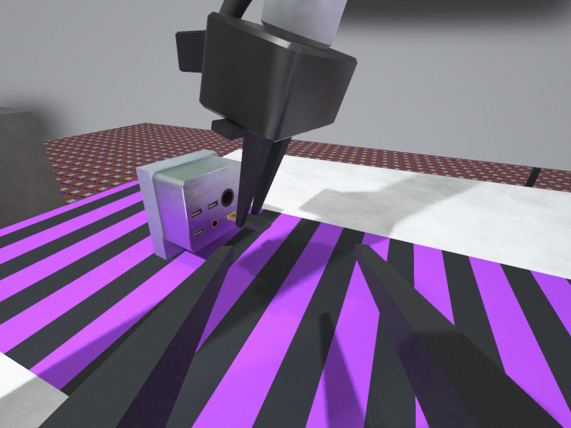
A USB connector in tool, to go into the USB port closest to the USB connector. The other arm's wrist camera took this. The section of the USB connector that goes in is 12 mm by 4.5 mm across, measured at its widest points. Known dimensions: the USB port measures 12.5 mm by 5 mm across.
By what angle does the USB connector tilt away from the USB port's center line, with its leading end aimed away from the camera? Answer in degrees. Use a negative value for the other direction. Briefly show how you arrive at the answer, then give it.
Leading end at [230, 214]
30 mm back along its center line: [256, 222]
If it were straight, that would be at [256, 223]
The difference has a component of 0.4 px toward the camera
At about 0.57 px/mm, that's 0.4 / 0.57 = 0.7 mm
Its back end leans asin(0.7 / 30) = 1° that way, so its leading end points away from the camera
=> +1
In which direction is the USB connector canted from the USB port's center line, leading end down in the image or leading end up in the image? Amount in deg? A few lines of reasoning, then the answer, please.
Leading end at [230, 214]
30 mm back along its center line: [256, 222]
If it were straight, that would be at [256, 223]
The difference has a component of 1.1 px up in the image
At about 1.1 px/mm, that's 1.1 / 1.1 = 1.0 mm
Its back end leans asin(1.0 / 30) = 2° that way, so its leading end points down in the image
=> down, 2°
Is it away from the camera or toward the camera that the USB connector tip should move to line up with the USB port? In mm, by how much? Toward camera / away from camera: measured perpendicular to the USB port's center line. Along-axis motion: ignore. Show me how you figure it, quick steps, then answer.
Leading end at [230, 214], USB port at [213, 204]
Gap along the axis ≈ 22.9 mm
Pushed straight in, it lands at [213, 208]
Its miss has a component of 1.5 px away from the camera
Scale that way ≈ 0.68 px/mm
Offset = 1.5 / 0.68 = 2.2 mm
=> toward, 2.2 mm
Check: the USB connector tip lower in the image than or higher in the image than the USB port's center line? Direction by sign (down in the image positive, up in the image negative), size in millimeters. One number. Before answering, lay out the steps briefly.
Leading end at [230, 214], USB port at [213, 204]
Gap along the axis ≈ 22.9 mm
Pushed straight in, it lands at [213, 208]
Its miss has a component of 3.6 px down in the image
Scale that way ≈ 1.01 px/mm
Offset = 3.6 / 1.01 = 3.6 mm
=> +3.6
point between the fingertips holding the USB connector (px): [246, 221]
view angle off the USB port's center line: 49°
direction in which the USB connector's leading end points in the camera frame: [-0.86, -0.23, 0.45]
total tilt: 2°
